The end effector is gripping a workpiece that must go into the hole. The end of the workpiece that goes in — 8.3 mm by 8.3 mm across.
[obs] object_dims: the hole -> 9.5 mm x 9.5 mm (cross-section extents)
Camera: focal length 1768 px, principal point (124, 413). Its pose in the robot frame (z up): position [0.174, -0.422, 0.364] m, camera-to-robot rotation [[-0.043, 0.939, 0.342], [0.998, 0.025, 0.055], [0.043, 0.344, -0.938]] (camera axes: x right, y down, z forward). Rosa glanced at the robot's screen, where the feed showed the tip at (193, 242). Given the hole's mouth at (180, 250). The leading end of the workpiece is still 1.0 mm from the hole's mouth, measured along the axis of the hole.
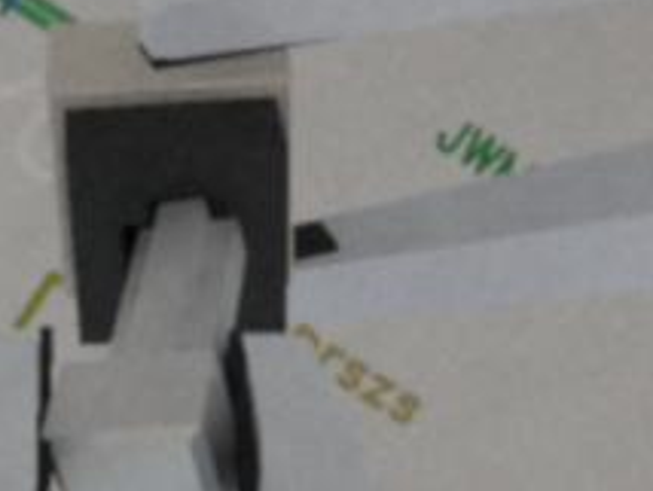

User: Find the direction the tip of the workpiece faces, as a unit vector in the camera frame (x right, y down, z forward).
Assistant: [0.15, -0.65, 0.74]

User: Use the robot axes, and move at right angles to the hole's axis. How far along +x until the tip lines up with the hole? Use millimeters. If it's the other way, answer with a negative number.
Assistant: 1.4

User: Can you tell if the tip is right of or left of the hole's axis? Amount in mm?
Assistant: Right, 1.2 mm

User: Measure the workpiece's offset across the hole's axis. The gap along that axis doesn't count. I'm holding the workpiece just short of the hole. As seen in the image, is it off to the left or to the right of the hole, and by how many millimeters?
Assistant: To the right, 1.2 mm

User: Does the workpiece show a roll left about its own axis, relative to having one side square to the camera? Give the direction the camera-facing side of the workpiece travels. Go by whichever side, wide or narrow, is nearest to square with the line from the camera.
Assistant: Yes

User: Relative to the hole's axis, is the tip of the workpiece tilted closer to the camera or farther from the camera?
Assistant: Closer

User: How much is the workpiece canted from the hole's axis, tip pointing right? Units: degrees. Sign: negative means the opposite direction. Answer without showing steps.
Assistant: 10.7

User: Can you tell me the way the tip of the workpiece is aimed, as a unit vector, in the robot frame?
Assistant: [-0.37, 0.18, -0.91]

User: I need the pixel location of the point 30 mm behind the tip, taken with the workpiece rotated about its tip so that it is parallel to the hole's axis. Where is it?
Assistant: (217, 463)

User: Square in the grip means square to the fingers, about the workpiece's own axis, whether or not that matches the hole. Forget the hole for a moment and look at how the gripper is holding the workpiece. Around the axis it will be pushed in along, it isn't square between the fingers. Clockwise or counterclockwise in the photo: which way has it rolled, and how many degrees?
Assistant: counterclockwise, 17.0 degrees

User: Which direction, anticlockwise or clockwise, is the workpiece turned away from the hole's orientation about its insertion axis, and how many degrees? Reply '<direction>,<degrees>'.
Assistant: anticlockwise,11.0

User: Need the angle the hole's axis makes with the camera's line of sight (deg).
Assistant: 31.6 degrees

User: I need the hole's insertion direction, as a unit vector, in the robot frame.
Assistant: [-0.29, 0.00, -0.96]

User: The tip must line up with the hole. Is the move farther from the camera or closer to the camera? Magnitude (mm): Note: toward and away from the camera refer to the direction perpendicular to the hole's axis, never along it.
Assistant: Farther, 1.3 mm

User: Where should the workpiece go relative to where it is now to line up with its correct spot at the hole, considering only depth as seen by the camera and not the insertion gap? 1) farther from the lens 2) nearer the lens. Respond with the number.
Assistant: 1

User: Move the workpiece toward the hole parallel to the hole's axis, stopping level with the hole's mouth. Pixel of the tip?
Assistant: (192, 235)

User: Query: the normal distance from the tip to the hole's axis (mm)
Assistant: 1.8 mm
